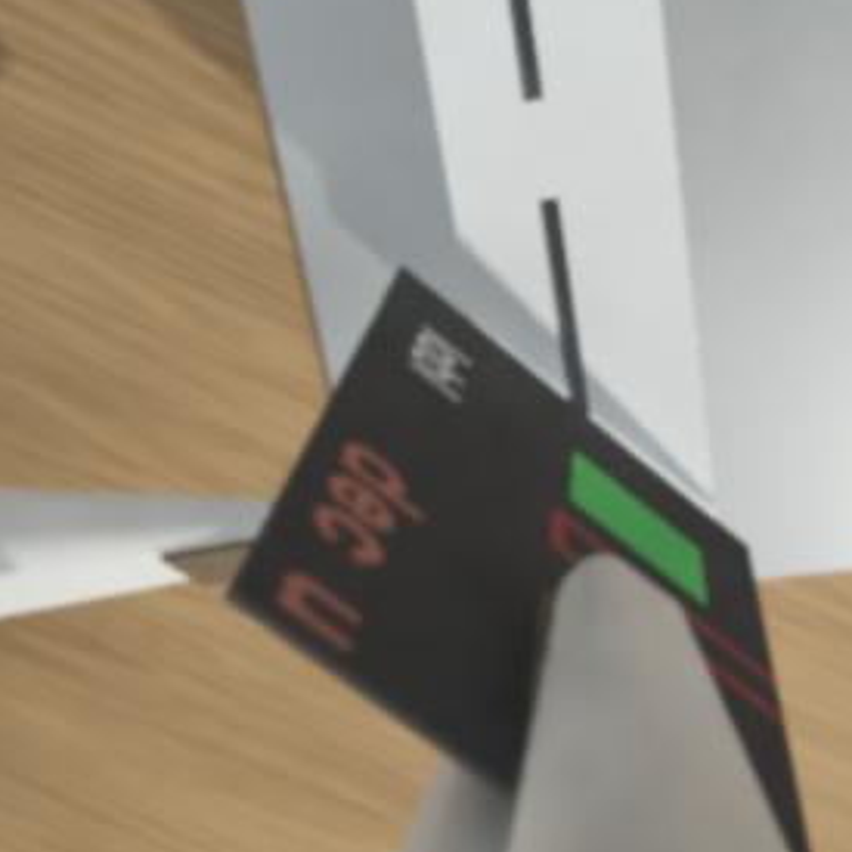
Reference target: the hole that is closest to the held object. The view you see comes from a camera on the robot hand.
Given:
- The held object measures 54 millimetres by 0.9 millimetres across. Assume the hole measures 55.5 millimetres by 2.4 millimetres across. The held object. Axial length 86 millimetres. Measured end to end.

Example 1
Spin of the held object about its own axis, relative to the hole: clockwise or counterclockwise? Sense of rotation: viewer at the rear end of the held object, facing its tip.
counterclockwise

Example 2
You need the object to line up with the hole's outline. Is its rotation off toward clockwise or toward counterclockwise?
It's off toward counterclockwise.

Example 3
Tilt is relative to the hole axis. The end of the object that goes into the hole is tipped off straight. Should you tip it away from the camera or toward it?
toward

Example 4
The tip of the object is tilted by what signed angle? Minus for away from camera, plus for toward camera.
-3°

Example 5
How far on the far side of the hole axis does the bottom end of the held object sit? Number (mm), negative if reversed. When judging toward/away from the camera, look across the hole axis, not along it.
-2.7

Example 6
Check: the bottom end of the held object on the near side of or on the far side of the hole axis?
near side

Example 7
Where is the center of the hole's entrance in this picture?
(581, 423)

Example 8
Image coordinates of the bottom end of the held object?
(579, 412)

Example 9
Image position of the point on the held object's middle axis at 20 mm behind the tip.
(576, 473)

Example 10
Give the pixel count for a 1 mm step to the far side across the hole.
7.6

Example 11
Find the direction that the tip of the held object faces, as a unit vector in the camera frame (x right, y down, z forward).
[0.01, -0.42, 0.91]

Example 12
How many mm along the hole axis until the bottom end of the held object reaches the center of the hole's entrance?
3.0 mm

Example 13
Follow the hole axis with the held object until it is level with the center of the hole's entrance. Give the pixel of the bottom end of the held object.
(580, 403)

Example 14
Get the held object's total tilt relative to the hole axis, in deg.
3°
